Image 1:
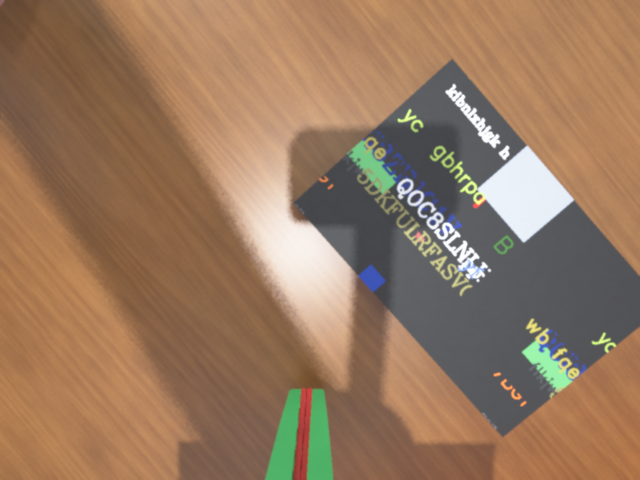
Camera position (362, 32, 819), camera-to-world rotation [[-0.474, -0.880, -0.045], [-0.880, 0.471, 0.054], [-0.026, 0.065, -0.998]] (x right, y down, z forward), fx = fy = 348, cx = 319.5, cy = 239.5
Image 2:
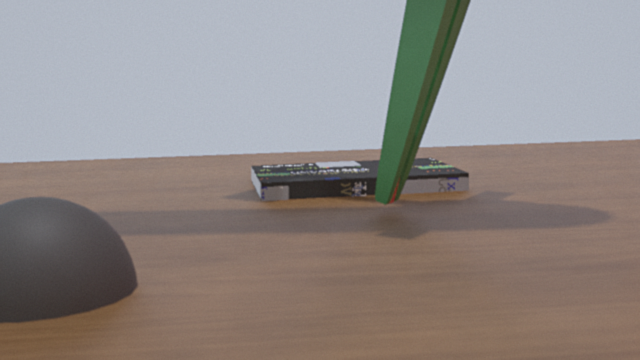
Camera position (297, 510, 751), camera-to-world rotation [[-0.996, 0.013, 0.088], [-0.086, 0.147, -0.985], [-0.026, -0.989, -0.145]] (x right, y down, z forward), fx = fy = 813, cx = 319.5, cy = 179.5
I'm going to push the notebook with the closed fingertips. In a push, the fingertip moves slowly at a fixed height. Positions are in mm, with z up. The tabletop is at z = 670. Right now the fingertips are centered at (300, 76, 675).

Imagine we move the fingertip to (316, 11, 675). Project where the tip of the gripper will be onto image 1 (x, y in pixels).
(426, 291)

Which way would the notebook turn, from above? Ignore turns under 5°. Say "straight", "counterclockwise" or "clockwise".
straight

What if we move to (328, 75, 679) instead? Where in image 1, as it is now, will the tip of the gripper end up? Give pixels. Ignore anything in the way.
(276, 339)
